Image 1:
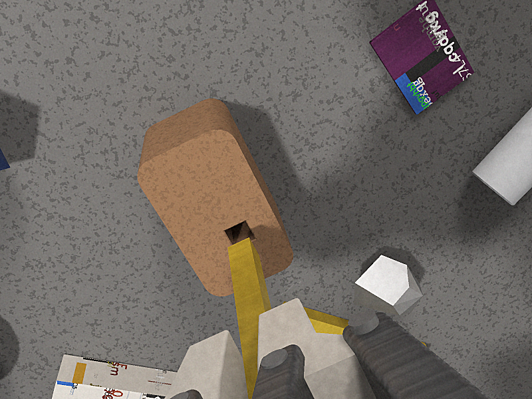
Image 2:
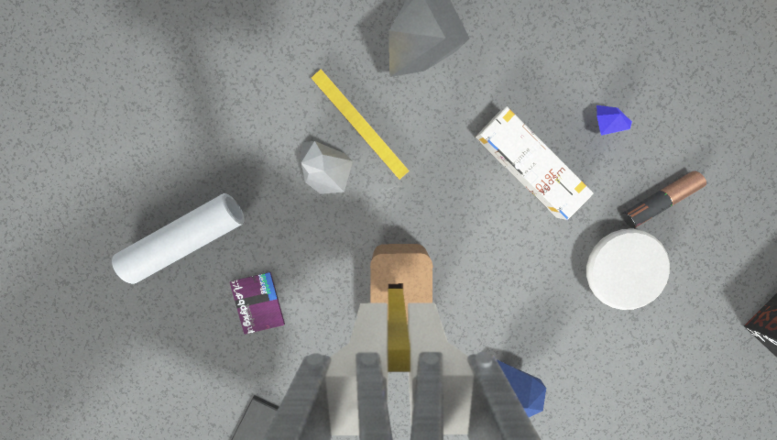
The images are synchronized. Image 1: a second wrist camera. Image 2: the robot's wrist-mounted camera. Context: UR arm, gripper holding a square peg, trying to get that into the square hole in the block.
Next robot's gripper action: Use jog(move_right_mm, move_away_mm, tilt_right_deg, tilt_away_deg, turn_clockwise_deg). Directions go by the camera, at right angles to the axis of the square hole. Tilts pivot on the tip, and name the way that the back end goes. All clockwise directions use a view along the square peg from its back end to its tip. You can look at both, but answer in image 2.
jog(0.1, 0.1, 0, 0, 0)
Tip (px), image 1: (243,251)
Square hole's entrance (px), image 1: (240,235)
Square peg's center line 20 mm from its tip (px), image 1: (250,291)
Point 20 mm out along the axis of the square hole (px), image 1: (246,271)
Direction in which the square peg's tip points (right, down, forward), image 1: [-0.14, -0.44, 0.89]
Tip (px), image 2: (395,295)
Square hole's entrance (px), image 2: (395,290)
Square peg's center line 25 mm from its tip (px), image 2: (396,312)
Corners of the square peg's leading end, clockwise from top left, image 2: (388,288), (403,288), (403,303), (388,303)
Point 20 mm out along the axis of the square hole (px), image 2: (396,302)
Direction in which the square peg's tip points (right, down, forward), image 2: [-0.01, -0.10, 0.99]
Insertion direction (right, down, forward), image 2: [0.00, -0.10, 0.99]
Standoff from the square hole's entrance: 9 mm
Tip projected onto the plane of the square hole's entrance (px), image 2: (395,290)
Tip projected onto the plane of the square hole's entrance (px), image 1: (240,235)
